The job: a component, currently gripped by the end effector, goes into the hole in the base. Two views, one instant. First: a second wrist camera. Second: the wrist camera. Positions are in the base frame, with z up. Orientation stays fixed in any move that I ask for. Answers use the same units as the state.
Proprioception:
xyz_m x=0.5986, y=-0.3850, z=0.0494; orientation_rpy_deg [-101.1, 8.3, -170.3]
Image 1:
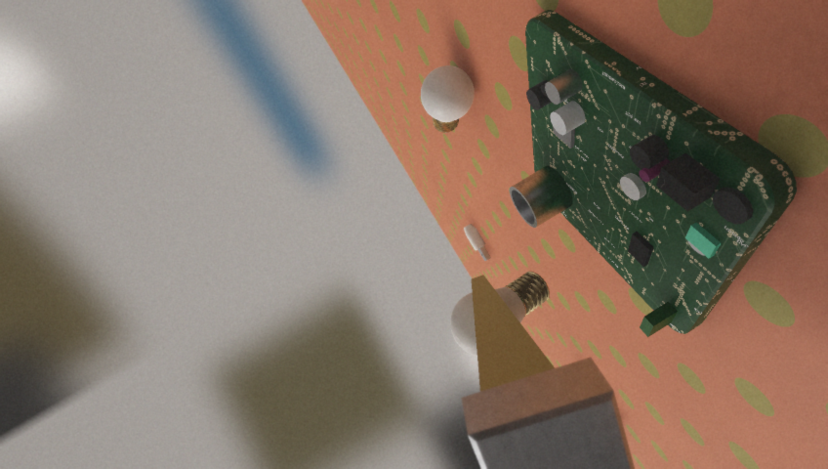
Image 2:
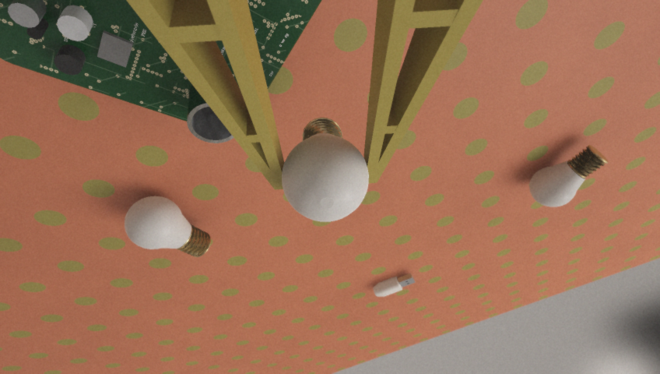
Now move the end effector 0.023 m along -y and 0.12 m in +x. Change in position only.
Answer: x=0.1200, y=-0.0230, z=0.0000
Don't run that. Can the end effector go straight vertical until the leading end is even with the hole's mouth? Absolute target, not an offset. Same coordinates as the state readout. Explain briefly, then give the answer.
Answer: Now at x=0.5986, y=-0.3850, z=0.0494
Move by x=0.0000, y=0.0000, z=-0.0059
x: 0.5986 + 0.0000 = 0.5986
y: -0.3850 + 0.0000 = -0.3850
z: 0.0494 - 0.0059 = 0.0435
So: x=0.5986, y=-0.3850, z=0.0435
